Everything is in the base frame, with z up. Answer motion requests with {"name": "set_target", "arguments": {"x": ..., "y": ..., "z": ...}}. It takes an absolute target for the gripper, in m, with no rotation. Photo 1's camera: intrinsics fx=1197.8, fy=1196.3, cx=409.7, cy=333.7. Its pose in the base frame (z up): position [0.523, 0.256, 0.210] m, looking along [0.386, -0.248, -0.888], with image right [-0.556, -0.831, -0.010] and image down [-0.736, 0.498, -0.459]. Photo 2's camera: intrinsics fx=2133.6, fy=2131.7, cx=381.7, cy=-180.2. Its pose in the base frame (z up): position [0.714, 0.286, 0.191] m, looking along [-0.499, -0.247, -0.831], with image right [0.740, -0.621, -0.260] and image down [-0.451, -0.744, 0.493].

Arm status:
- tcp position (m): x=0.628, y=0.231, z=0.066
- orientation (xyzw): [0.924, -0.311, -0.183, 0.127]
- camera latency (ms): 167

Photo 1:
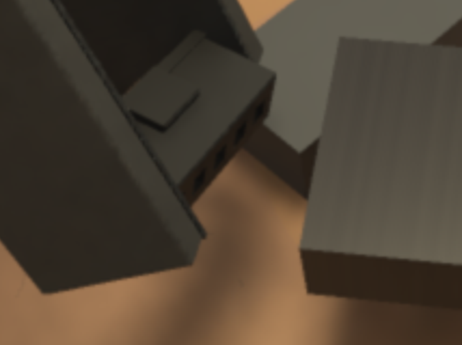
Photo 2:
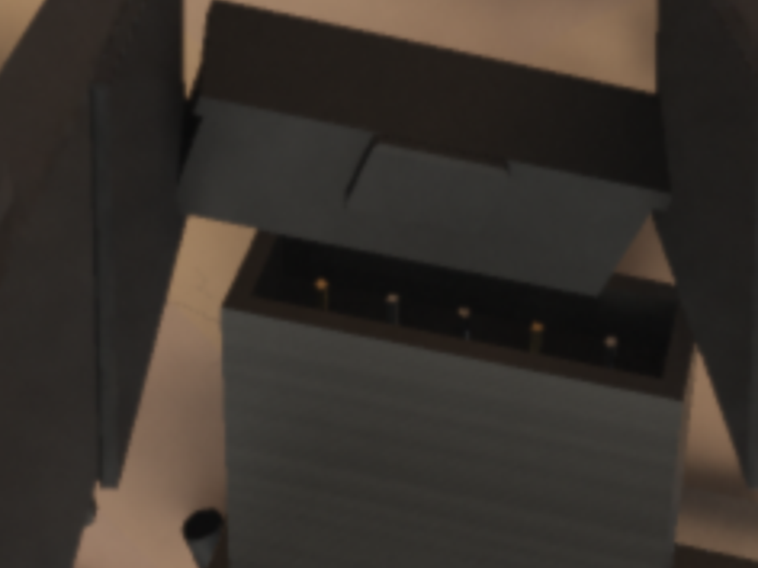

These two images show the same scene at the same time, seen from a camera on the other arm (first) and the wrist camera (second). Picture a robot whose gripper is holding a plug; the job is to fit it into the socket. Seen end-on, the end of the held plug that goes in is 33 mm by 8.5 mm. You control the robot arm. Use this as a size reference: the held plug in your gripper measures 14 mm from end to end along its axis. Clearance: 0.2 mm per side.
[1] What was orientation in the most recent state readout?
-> [0.924, -0.311, -0.183, 0.127]
